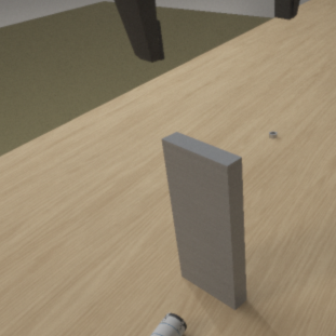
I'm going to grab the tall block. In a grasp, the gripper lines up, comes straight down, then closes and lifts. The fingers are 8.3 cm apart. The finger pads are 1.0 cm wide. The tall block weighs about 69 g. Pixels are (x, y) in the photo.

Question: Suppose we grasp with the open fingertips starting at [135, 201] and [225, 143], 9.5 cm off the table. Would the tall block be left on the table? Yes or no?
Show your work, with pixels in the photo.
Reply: Way in: clear.
The fingers overlap it by 2.0 cm from their tips.
Width at the pads: 1.2 cm
Once gripped, the pads press on it head-on.
Weight: about 69 g
Center of mass: [207, 225], 1.5 cm horizontally from the middle of where it's gripped
The pads can hold that.
Answer: No
